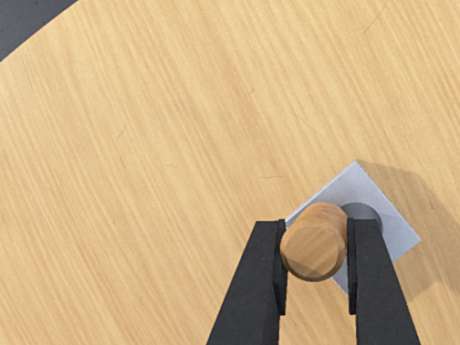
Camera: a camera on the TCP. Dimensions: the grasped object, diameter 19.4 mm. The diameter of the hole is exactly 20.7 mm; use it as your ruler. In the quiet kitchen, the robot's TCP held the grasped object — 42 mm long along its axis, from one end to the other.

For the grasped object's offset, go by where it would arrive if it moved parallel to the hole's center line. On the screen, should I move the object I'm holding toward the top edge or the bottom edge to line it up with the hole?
bottom
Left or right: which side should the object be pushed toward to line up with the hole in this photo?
right
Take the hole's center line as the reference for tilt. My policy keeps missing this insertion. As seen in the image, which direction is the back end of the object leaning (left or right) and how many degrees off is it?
Left, 2 degrees
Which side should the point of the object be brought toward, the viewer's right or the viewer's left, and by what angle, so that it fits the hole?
The viewer's left, 2°
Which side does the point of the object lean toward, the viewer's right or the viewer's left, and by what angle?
The viewer's right, 2°
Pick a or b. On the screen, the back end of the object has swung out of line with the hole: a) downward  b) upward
b
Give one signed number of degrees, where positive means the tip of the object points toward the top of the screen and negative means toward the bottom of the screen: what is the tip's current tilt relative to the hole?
-2
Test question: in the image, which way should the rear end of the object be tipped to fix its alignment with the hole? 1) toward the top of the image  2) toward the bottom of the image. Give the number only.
2
